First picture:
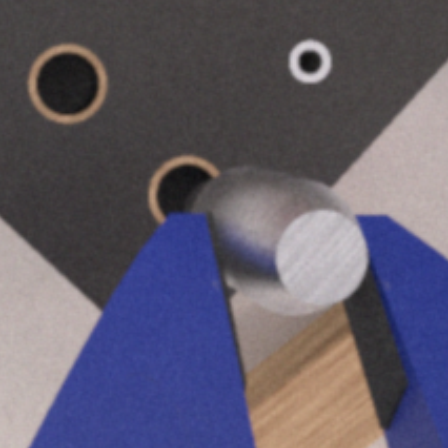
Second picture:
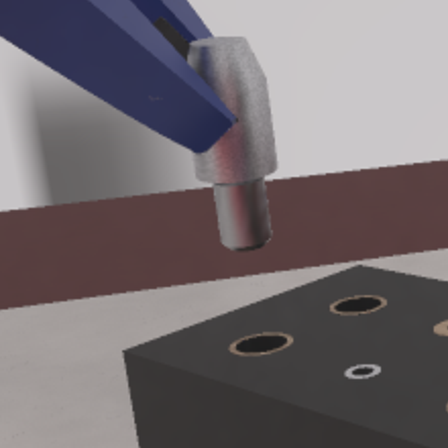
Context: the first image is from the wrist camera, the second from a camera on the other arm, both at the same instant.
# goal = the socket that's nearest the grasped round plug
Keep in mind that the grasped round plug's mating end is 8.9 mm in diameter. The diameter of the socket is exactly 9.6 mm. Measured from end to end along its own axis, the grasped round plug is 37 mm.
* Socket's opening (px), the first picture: x=187, y=195
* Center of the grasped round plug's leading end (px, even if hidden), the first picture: x=214, y=212
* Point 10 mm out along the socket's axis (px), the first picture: x=200, y=203
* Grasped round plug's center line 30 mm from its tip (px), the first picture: x=296, y=246
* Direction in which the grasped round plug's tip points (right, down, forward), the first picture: [-0.13, 0.01, 0.99]
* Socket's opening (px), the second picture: x=261, y=344
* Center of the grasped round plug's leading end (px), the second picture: x=247, y=245
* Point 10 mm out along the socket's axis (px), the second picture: x=254, y=292
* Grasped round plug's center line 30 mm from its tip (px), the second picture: x=224, y=82
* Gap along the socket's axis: 19.1 mm
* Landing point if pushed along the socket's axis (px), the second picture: x=261, y=344
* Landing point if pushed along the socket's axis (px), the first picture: x=187, y=195
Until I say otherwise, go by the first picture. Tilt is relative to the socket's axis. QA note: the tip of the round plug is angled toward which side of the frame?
Left
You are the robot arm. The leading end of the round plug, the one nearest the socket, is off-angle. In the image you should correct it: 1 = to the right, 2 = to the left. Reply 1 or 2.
1
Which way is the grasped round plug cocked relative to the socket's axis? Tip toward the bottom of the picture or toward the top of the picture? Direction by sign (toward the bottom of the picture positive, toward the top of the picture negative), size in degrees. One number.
0
